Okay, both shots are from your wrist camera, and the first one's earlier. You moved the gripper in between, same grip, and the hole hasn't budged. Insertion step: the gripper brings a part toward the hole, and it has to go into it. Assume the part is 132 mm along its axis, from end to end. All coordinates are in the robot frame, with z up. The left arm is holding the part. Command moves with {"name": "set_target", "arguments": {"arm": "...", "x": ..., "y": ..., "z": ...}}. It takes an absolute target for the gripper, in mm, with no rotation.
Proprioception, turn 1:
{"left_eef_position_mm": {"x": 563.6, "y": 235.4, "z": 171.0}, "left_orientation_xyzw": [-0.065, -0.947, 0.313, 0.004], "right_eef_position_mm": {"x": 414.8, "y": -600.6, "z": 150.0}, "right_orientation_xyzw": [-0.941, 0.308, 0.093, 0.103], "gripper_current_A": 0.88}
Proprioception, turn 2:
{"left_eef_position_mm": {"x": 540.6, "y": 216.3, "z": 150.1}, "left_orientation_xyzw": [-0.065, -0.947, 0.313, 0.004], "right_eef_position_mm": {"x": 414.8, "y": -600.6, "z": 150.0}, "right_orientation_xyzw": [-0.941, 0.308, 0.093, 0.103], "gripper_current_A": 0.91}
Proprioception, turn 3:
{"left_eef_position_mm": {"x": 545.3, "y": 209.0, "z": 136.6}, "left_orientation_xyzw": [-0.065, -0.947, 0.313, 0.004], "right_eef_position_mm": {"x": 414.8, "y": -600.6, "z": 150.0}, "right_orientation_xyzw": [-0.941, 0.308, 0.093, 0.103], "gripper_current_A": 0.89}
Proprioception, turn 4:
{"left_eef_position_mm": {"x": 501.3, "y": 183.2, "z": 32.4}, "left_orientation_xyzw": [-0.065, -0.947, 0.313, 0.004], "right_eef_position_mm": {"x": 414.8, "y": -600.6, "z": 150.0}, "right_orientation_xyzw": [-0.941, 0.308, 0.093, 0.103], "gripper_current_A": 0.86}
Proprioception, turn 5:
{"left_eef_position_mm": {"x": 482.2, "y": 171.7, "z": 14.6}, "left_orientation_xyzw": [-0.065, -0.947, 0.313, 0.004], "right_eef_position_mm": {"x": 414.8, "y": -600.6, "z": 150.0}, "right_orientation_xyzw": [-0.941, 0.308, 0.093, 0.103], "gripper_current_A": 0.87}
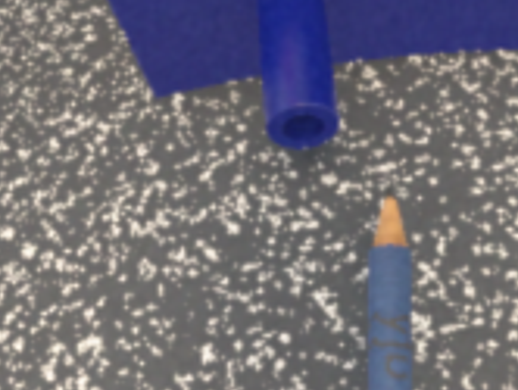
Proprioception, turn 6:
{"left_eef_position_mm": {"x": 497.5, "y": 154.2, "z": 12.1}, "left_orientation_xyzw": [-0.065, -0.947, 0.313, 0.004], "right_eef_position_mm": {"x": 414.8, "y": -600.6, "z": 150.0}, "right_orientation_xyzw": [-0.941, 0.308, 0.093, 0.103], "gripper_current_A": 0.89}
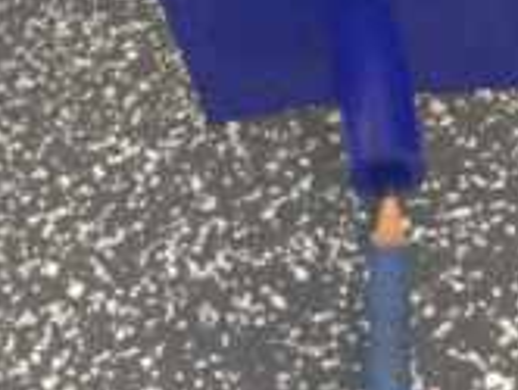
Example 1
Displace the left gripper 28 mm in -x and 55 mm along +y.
{"name": "set_target", "arguments": {"arm": "left", "x": 469.5, "y": 209.2, "z": 12.1}}
